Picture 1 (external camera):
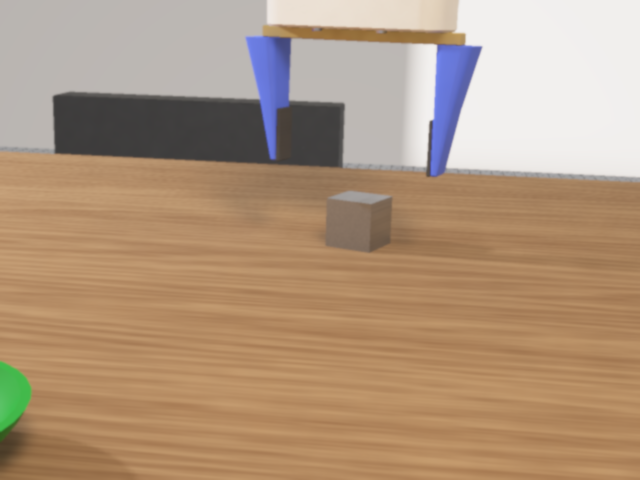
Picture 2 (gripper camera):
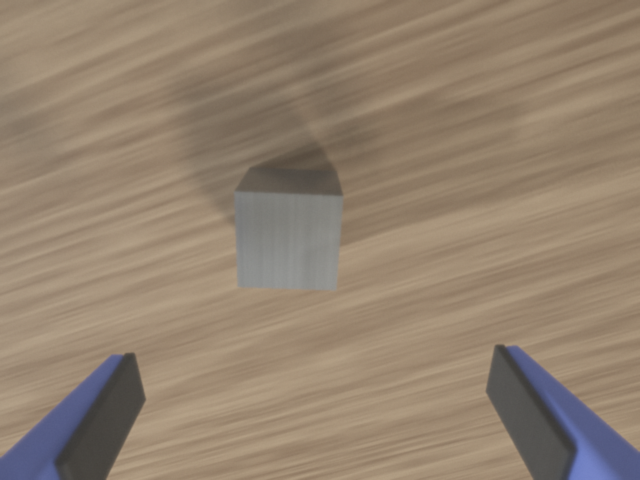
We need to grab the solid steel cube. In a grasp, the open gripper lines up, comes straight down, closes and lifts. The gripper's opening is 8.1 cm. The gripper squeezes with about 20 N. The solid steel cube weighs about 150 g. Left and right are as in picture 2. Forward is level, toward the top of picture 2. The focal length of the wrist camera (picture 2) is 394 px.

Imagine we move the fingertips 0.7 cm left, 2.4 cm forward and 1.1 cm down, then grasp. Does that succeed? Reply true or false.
false
